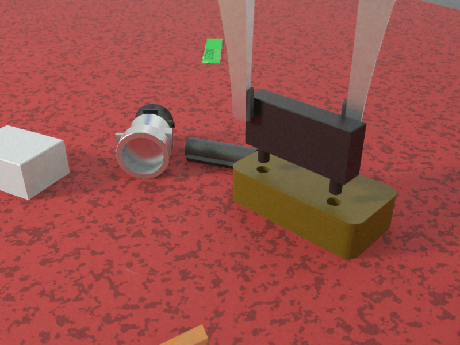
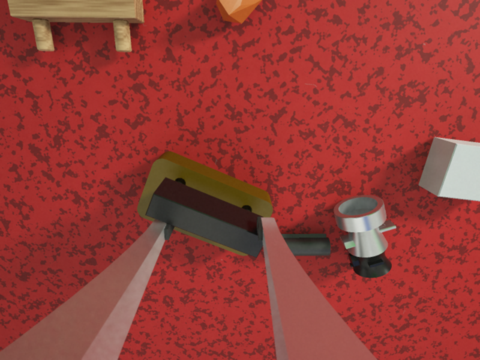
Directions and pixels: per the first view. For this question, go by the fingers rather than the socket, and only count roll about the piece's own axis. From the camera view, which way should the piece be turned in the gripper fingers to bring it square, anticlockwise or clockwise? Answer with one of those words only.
anticlockwise
